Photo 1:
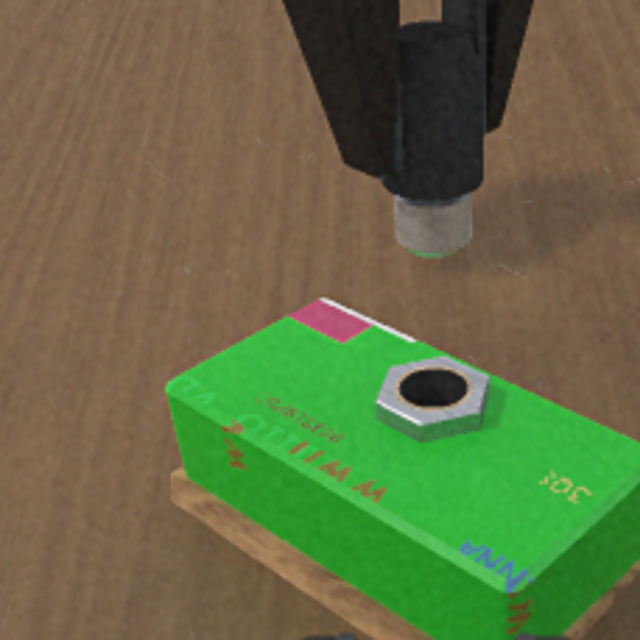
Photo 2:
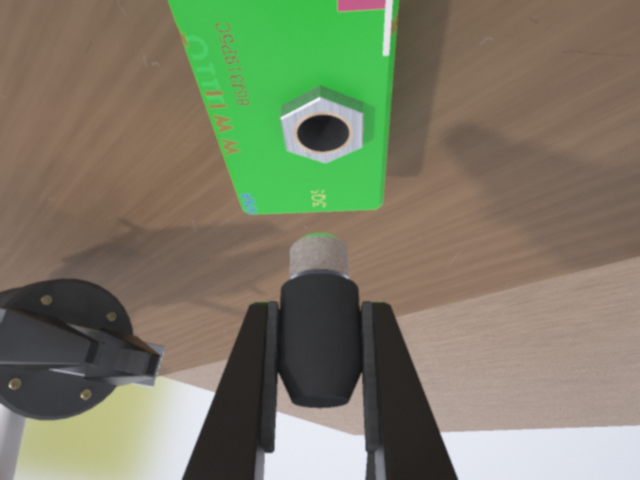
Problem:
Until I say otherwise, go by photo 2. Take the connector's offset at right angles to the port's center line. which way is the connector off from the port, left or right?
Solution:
left
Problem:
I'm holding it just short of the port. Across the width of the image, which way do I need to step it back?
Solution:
To the right.
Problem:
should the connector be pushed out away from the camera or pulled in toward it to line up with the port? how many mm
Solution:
pulled in toward the camera, 3 mm
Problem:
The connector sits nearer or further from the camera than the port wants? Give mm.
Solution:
Further, 3 mm.
